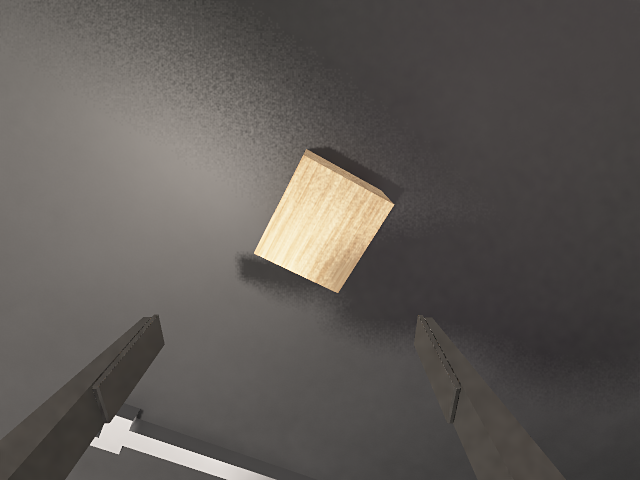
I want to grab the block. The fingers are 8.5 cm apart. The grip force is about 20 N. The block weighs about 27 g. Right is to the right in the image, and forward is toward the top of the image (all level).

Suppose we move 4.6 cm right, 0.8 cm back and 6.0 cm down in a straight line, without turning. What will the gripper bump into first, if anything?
The table
